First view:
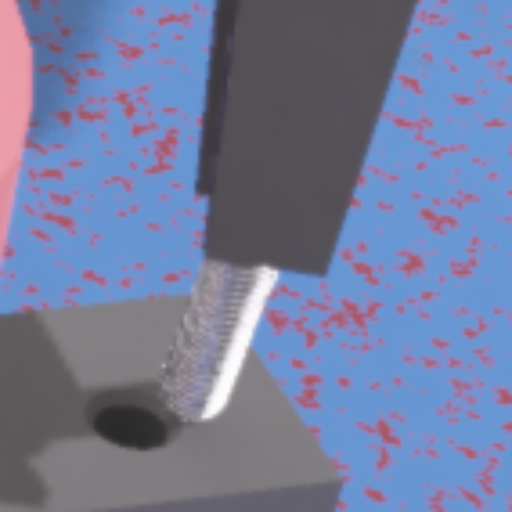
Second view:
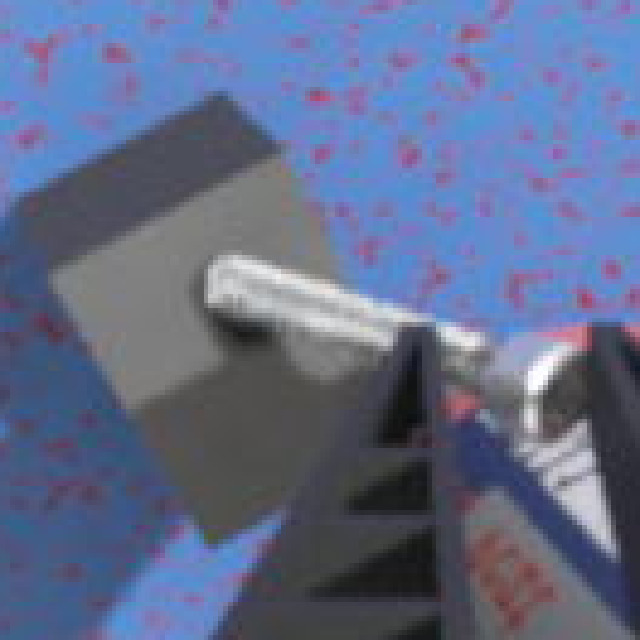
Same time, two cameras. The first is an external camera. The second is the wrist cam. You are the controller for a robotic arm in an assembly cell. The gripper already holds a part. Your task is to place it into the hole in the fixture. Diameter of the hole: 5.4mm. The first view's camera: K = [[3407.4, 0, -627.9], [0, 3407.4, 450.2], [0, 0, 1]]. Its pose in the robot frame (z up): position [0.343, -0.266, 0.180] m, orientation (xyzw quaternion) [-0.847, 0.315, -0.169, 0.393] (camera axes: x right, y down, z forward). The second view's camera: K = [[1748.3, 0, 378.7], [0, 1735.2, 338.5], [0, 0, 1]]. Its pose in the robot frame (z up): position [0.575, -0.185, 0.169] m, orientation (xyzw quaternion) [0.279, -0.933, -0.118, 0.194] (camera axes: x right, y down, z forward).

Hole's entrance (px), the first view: (132, 419)
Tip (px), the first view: (190, 393)
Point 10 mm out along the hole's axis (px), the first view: (158, 309)
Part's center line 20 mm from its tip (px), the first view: (237, 272)
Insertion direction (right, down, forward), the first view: [-0.04, 0.77, 0.63]
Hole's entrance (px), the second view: (253, 317)
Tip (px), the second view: (226, 282)
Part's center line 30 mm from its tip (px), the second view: (485, 370)
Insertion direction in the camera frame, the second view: [-0.30, -0.33, 0.90]
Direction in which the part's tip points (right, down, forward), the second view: [-0.71, -0.24, 0.66]
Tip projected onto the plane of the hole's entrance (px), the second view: (223, 278)
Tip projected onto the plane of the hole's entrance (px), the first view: (187, 405)
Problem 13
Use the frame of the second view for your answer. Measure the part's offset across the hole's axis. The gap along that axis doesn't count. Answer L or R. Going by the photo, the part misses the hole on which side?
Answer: L
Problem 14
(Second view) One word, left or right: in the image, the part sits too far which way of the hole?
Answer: left
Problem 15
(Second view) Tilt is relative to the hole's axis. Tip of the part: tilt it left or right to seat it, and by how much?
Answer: Right by 28°
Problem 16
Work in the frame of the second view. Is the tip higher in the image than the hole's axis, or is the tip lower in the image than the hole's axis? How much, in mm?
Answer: Higher, 3.9 mm
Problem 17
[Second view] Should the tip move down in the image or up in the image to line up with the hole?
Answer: Down
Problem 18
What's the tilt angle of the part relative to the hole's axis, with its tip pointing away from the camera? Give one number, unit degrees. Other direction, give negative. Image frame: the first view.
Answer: 28
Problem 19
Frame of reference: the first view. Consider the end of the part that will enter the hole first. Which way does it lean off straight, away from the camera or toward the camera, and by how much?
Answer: Away from the camera, 28°
